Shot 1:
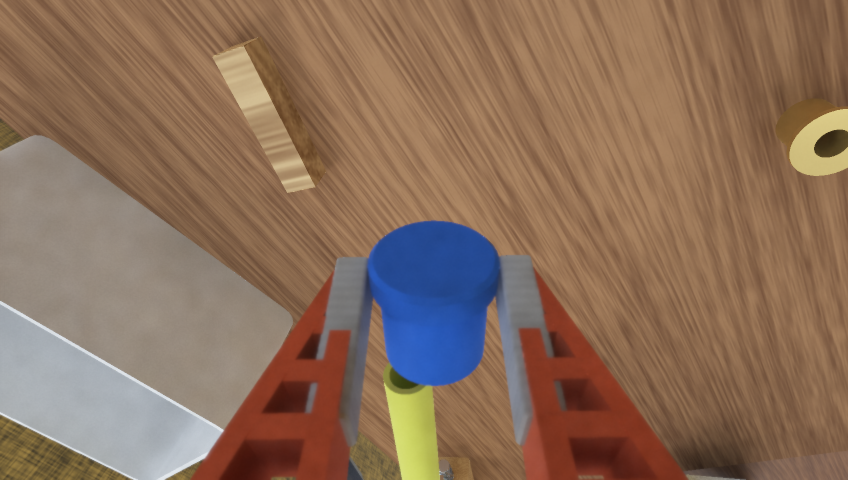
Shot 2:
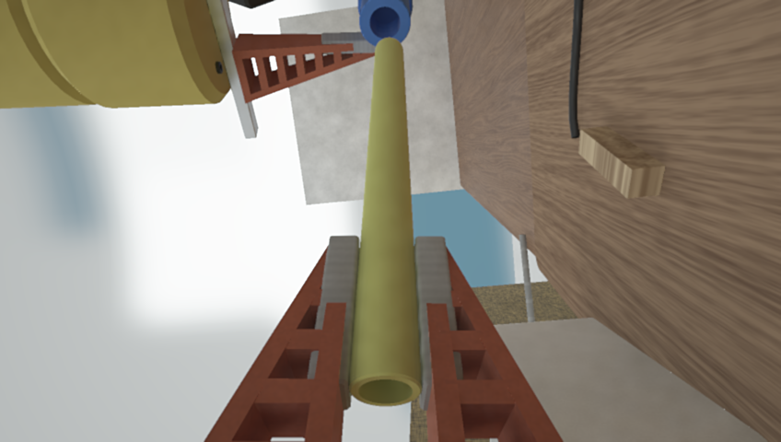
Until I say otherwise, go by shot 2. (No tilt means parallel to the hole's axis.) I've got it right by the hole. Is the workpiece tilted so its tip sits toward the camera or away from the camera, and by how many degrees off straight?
Tip away from the camera, 2.3°

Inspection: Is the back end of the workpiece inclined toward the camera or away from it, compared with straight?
The back end is inclined 2.3° toward the camera.

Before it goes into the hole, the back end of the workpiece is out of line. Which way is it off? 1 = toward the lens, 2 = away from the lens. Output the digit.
1

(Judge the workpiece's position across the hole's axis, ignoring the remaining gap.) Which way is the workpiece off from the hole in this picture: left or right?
right

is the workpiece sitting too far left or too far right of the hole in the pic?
too far right

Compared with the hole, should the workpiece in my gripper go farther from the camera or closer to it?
It should go closer to the camera.
